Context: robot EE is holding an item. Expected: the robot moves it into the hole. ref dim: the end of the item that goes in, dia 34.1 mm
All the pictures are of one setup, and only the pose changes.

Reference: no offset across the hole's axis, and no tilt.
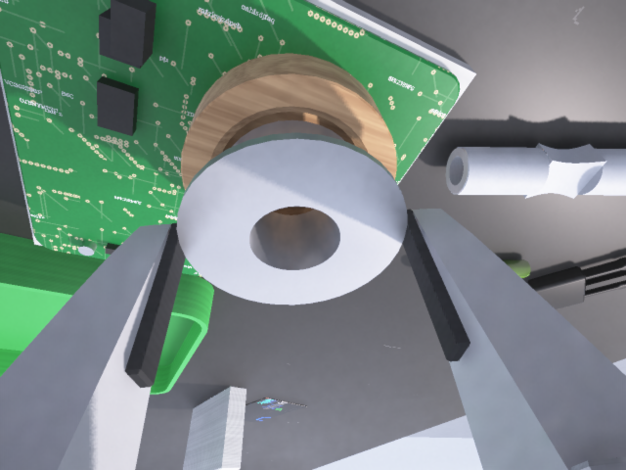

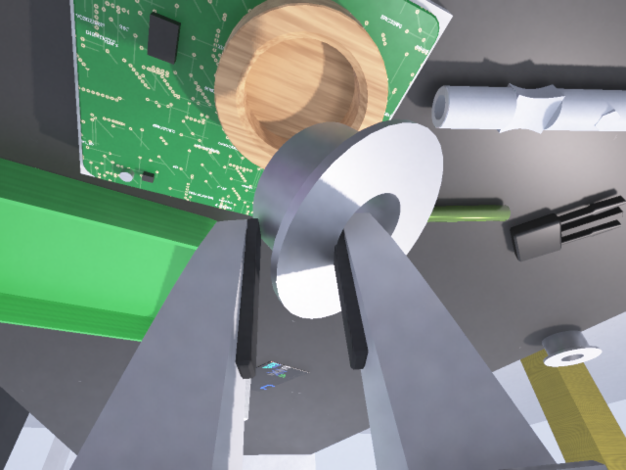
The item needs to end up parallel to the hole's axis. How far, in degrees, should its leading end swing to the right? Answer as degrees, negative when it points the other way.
33
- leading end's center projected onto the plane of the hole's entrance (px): (305, 125)

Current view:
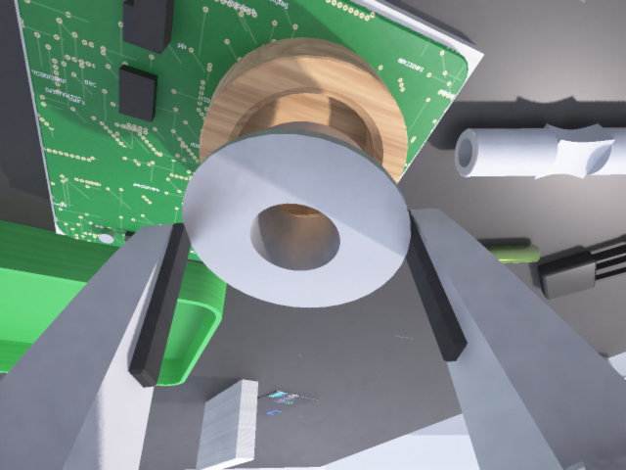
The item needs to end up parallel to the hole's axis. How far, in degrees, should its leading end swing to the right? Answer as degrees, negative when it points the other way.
-10
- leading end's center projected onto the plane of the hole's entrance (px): (303, 175)

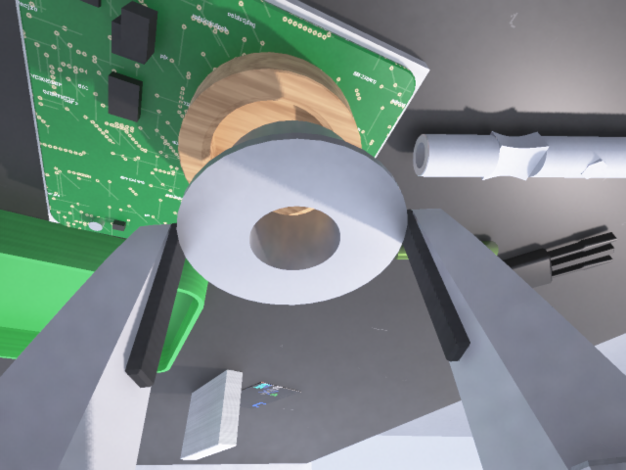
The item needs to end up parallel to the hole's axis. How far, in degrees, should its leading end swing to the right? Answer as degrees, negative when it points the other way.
0
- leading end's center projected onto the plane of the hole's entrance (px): (289, 150)

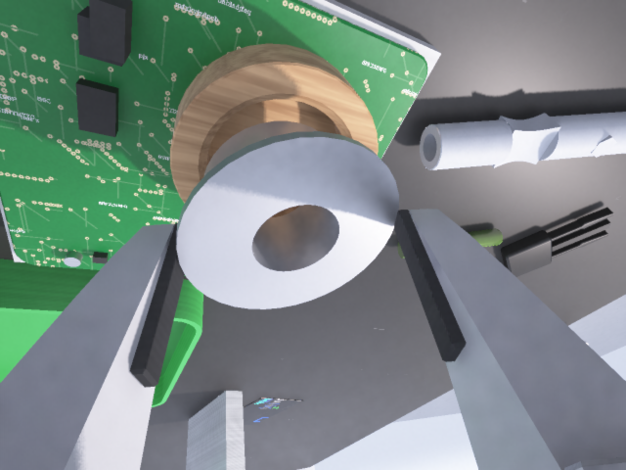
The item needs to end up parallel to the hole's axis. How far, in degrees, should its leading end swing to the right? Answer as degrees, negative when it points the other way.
6
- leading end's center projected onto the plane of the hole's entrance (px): (272, 175)

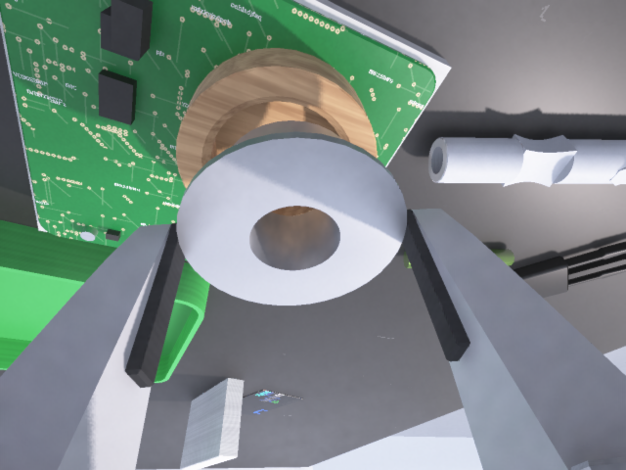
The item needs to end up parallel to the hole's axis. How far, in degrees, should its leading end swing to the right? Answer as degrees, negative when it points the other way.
1
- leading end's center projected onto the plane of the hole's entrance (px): (290, 168)

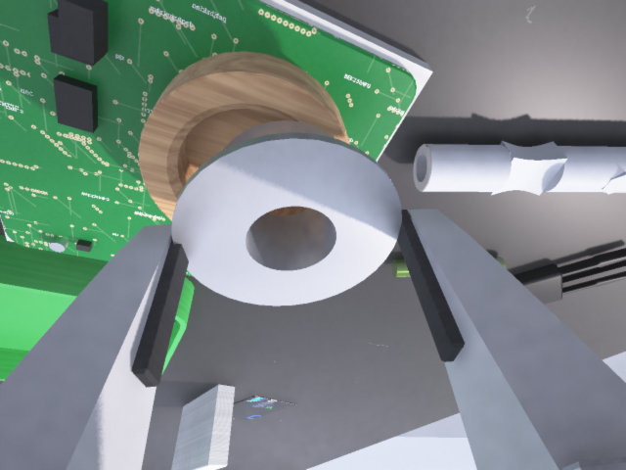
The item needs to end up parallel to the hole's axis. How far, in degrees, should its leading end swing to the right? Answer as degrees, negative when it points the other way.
3
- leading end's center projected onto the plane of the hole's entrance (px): (284, 179)

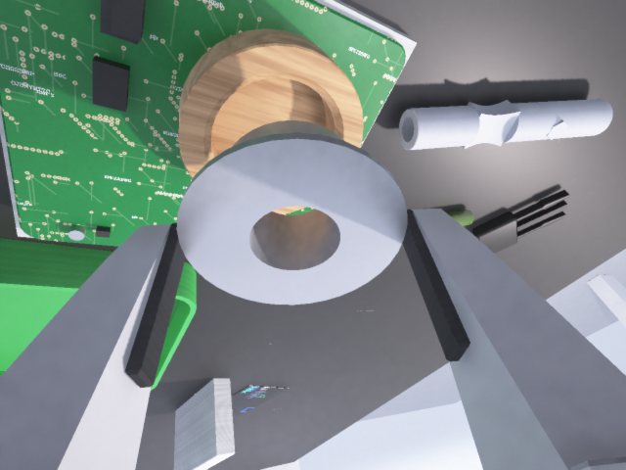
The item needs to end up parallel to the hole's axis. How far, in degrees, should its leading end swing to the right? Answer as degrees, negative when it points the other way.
-10
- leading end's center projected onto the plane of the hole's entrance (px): (277, 147)
